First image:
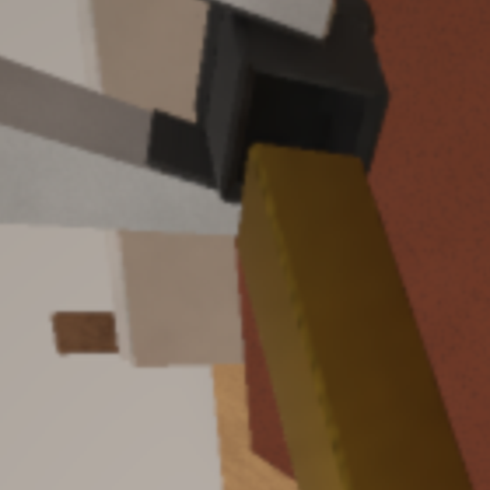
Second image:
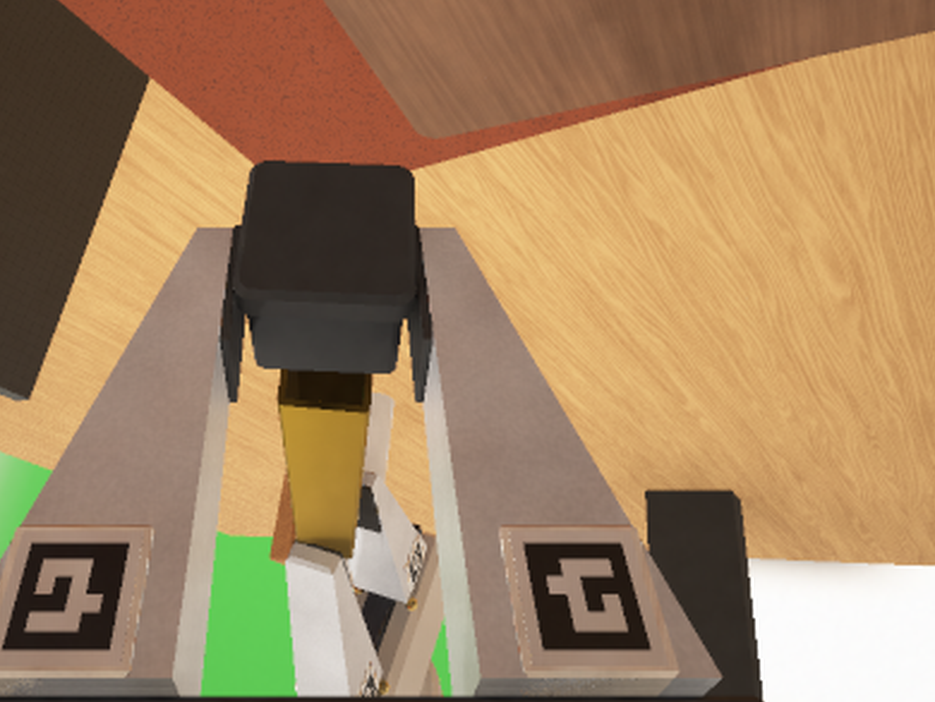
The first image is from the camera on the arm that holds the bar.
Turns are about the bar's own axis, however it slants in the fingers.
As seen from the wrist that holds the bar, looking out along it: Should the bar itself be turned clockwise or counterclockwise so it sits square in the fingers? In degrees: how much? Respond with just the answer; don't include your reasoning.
Counterclockwise, 19°

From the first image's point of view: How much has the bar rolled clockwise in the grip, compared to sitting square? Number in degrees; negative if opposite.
19

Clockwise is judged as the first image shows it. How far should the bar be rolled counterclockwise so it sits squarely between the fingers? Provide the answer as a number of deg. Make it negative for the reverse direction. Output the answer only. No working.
19
